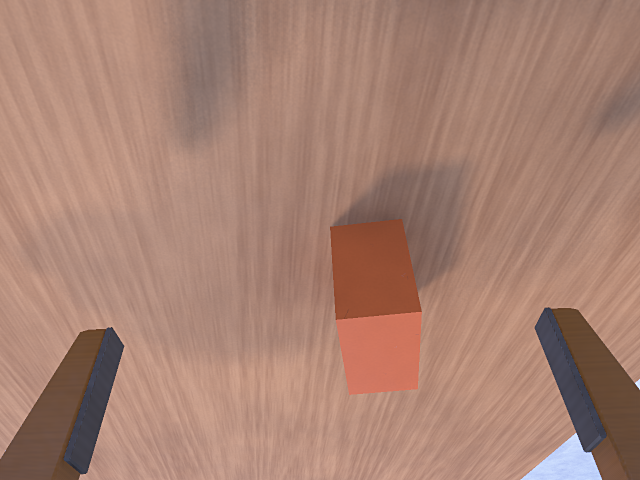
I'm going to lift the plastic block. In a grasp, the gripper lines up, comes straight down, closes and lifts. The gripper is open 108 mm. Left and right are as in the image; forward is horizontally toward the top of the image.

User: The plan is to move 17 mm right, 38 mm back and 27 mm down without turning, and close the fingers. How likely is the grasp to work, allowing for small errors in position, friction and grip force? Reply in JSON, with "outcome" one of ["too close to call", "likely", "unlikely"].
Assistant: {"outcome": "likely"}

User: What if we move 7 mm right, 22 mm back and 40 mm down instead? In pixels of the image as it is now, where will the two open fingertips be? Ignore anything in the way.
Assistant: (188, 271) and (498, 257)

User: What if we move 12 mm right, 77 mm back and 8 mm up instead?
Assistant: (210, 469) and (507, 456)
